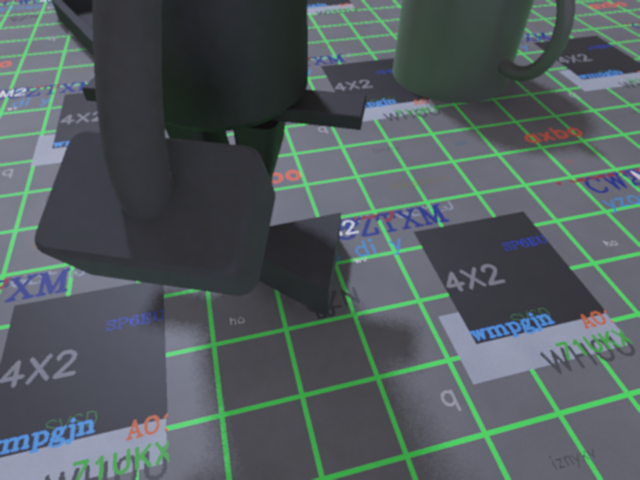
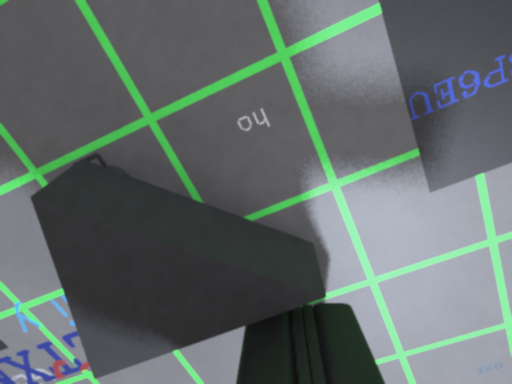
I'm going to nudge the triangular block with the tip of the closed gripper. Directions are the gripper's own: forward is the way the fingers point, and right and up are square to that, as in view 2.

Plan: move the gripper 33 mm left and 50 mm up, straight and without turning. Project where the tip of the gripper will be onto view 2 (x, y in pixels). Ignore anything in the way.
[138, 144]

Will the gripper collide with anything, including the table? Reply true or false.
true
